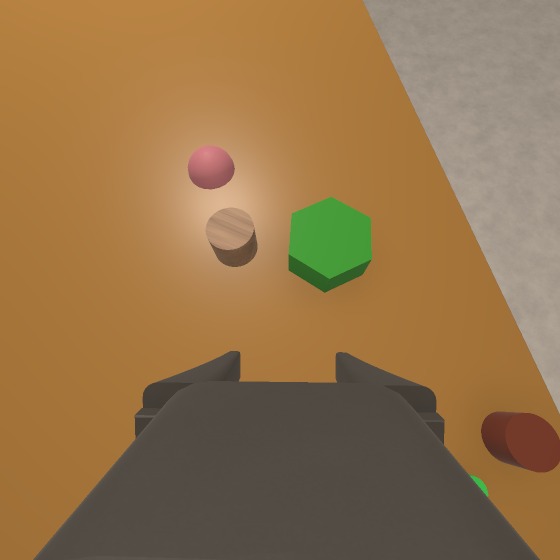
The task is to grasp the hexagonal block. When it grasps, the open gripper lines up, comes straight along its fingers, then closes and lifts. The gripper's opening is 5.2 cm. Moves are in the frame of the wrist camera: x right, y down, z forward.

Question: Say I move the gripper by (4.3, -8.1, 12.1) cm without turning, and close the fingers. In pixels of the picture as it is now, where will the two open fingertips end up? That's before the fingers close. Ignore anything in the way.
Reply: (302, 243) and (358, 243)

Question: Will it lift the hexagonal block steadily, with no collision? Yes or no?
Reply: No

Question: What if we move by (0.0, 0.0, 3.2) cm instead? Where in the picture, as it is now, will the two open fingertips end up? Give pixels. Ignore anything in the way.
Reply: (246, 351) and (326, 352)

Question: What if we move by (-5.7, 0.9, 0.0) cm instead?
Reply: (136, 381) and (230, 382)
